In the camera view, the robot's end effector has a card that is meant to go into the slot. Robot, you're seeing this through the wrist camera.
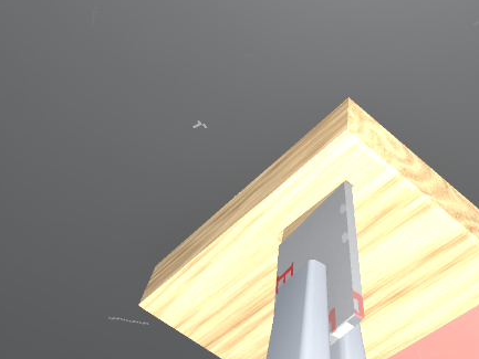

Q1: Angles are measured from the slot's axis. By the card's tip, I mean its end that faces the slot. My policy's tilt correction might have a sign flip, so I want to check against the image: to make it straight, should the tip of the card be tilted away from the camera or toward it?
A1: The tip should be tilted away from the camera.
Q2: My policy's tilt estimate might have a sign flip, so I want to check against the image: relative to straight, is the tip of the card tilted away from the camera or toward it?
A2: The tip is tilted toward the camera.
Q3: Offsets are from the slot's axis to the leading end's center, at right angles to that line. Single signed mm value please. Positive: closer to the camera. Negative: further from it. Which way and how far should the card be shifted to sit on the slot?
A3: -0.8
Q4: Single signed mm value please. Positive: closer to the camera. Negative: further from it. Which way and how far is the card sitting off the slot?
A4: 0.8
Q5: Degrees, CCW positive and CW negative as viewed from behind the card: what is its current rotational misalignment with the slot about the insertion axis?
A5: 5°
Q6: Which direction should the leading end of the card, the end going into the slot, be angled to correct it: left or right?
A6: right
